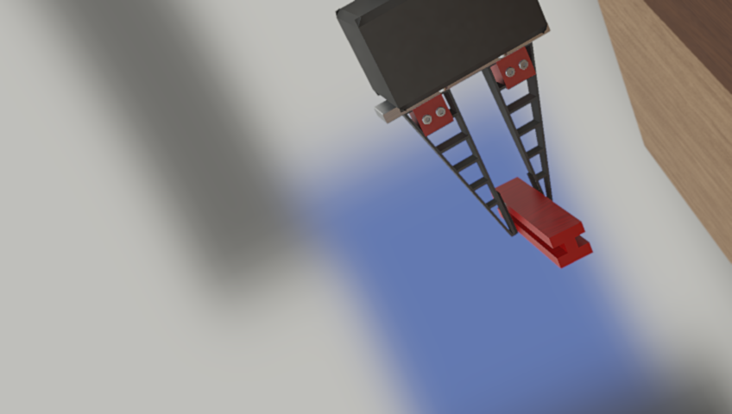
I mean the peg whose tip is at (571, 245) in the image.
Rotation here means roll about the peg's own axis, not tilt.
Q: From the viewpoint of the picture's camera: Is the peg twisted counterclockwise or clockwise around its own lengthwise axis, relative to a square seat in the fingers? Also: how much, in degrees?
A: clockwise, 3.0°

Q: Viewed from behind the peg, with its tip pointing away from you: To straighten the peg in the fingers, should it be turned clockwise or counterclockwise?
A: clockwise
